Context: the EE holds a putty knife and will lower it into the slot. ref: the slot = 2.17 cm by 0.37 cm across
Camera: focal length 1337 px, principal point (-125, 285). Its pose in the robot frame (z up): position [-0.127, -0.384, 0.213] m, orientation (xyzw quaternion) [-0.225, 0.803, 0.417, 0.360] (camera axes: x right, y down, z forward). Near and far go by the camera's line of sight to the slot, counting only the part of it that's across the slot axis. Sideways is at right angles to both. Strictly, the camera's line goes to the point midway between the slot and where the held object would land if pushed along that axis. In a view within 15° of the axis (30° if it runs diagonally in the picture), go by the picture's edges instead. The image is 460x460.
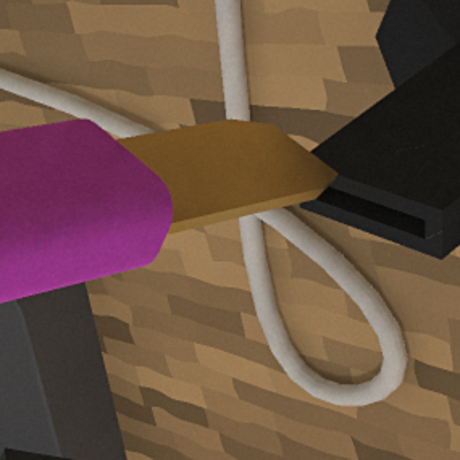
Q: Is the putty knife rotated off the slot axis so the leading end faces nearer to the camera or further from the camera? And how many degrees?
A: Further, 14.5 degrees

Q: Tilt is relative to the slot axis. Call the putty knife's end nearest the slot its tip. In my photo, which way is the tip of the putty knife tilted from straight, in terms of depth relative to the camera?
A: Away from the camera

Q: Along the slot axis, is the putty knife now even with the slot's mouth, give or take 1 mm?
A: No

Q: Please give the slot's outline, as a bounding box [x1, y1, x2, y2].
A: [312, 180, 425, 239]

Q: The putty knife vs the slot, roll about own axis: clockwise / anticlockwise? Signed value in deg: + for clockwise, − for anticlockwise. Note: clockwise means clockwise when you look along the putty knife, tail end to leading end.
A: 16.9

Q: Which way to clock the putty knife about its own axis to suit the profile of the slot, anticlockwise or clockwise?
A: Anticlockwise

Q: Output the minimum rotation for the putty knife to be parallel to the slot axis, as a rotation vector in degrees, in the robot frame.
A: [-18, -11, 0]

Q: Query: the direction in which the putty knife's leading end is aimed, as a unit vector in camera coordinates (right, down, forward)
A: [0.81, -0.19, 0.55]

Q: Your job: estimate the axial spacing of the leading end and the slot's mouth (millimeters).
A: 7.5 mm

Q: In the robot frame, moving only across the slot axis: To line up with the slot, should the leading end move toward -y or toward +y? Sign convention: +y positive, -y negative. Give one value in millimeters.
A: 9.4

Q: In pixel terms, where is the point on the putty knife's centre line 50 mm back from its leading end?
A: (78, 198)

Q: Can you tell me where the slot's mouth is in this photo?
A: (366, 208)

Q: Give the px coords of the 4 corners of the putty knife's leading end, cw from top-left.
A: (273, 124), (338, 173), (335, 178), (271, 130)

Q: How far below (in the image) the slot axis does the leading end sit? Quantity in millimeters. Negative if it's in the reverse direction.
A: -13.6

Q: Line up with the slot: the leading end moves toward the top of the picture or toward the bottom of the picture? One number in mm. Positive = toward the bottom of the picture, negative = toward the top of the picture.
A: 13.6

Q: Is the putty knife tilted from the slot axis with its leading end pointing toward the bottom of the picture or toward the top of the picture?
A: Down

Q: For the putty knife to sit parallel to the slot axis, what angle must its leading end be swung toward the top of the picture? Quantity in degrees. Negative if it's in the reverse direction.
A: 14.9

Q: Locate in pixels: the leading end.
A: (304, 151)

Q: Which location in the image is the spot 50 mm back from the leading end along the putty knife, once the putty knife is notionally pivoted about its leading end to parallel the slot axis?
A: (86, 310)

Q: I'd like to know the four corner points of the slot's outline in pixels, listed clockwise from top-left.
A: (312, 180), (425, 220), (425, 239), (313, 198)

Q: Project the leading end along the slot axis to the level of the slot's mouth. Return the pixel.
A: (333, 129)
